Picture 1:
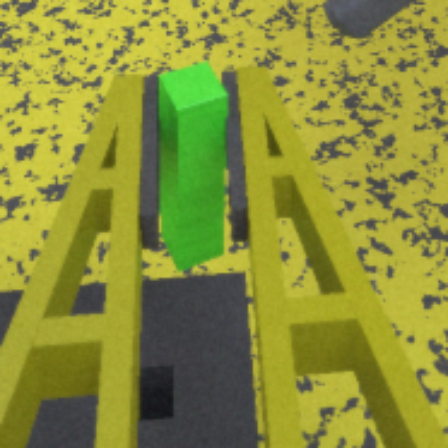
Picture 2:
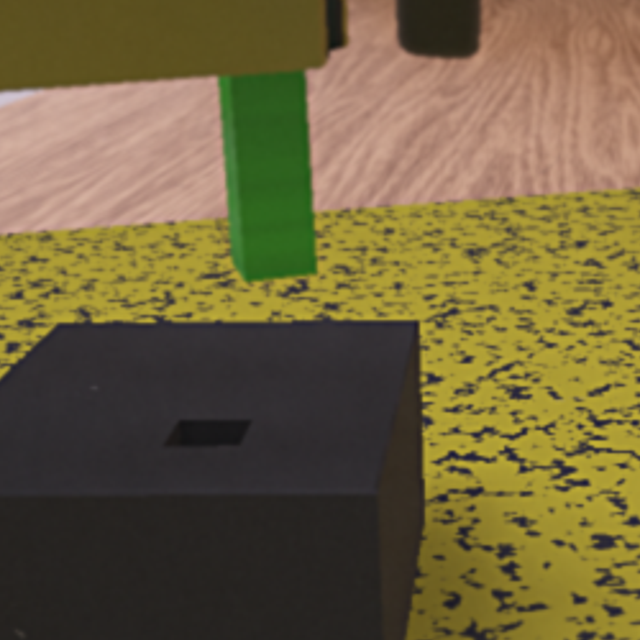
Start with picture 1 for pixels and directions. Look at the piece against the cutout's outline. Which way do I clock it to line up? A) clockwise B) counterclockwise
A
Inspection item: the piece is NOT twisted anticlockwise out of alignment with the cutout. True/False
False
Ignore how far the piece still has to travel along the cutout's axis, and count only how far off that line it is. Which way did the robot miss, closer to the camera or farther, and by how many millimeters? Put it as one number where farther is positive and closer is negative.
+9.1 mm
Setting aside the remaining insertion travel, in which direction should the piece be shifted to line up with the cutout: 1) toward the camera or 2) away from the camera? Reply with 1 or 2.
1
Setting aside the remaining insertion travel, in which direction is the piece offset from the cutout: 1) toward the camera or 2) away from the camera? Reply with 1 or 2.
2
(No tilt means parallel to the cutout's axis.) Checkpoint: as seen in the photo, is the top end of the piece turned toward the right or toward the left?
right
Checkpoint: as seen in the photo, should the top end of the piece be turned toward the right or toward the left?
left
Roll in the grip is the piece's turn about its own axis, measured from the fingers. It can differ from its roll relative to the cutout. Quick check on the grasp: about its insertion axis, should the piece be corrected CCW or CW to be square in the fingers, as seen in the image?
CW
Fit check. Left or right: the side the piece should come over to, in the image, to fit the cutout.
Left
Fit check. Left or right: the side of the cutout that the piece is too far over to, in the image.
Right
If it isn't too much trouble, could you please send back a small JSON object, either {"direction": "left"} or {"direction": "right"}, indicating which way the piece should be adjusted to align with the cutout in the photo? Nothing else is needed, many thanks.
{"direction": "left"}
